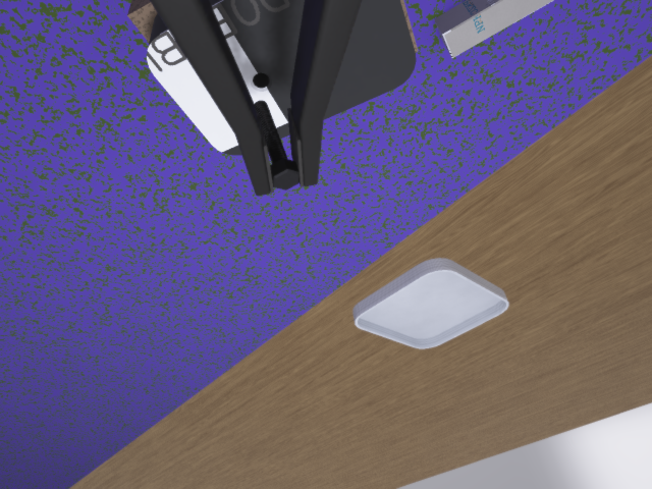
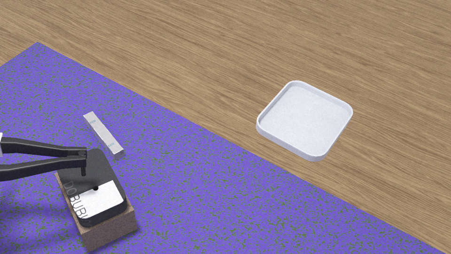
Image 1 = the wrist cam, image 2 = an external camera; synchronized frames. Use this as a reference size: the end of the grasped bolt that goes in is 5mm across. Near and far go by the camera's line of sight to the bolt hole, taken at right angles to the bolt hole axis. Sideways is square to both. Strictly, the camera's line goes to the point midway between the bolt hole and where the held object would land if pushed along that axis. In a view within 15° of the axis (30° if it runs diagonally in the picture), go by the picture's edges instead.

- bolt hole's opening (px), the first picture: (261, 82)
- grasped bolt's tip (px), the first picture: (260, 106)
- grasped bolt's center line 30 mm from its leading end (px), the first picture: (284, 173)
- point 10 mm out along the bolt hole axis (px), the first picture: (262, 97)
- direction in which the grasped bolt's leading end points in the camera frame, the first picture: [-0.31, -0.80, 0.51]
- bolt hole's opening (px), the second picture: (95, 187)
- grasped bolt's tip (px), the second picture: (83, 175)
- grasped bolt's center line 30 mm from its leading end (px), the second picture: (82, 154)
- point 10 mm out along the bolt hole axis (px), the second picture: (94, 183)
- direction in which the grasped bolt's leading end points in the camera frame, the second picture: [-0.12, 0.79, 0.60]
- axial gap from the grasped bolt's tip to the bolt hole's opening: 28.0 mm
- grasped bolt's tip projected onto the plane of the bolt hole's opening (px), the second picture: (87, 188)
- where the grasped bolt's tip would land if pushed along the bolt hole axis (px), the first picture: (257, 60)
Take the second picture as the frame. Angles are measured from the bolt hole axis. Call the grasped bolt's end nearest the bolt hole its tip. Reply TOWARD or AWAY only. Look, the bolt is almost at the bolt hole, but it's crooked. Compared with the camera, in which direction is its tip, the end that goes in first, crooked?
TOWARD
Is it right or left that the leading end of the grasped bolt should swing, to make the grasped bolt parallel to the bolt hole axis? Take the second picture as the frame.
right
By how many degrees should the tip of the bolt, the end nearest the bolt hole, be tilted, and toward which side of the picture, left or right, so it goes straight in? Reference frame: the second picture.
8° to the right
